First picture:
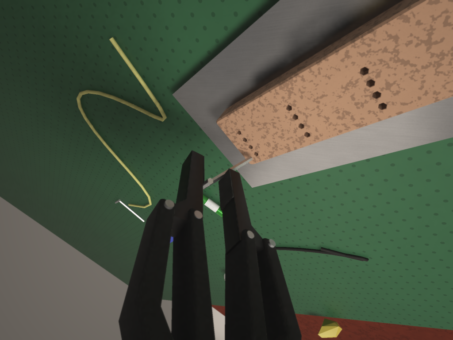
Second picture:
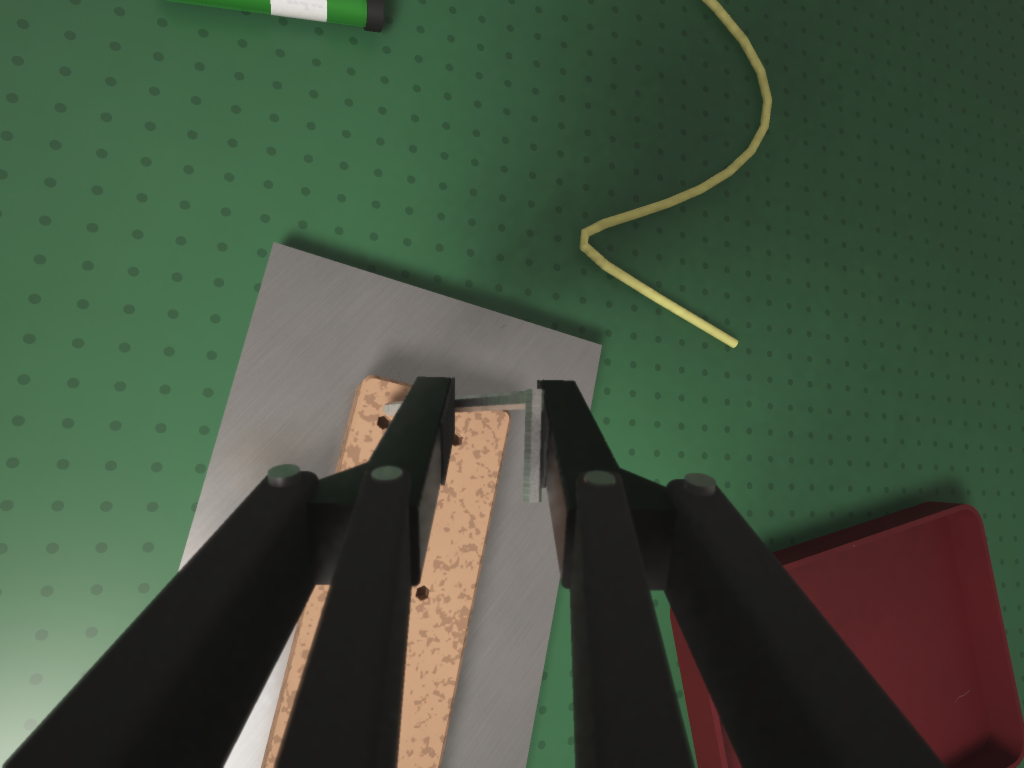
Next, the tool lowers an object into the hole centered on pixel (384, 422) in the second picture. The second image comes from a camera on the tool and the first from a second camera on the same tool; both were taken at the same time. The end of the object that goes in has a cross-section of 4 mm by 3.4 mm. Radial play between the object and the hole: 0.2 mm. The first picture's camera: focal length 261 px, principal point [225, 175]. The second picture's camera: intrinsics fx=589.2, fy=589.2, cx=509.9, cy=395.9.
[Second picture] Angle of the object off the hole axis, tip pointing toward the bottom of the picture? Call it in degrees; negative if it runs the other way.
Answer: -1
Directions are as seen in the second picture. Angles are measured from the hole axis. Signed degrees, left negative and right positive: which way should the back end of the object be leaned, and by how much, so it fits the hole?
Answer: -21°
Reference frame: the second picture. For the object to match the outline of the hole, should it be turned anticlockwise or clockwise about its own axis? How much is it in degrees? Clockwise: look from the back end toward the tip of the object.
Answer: clockwise, 11°
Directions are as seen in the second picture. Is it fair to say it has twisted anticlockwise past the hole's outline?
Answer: Yes
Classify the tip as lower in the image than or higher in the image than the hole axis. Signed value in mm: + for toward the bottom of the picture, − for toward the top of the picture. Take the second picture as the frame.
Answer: -3.6
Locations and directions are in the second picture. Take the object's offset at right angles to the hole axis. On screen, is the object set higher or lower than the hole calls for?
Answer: higher
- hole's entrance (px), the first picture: [255, 154]
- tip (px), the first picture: [250, 158]
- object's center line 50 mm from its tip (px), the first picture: [206, 184]
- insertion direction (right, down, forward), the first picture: [0.43, -0.68, 0.59]
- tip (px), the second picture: [388, 409]
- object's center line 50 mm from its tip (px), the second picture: [501, 401]
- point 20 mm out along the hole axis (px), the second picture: [395, 418]
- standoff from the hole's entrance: 3.5 mm
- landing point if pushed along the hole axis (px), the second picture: [386, 409]
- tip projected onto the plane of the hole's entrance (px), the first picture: [252, 155]
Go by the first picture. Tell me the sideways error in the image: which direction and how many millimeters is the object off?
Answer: Left, 1.5 mm
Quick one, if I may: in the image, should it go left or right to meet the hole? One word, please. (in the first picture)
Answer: right
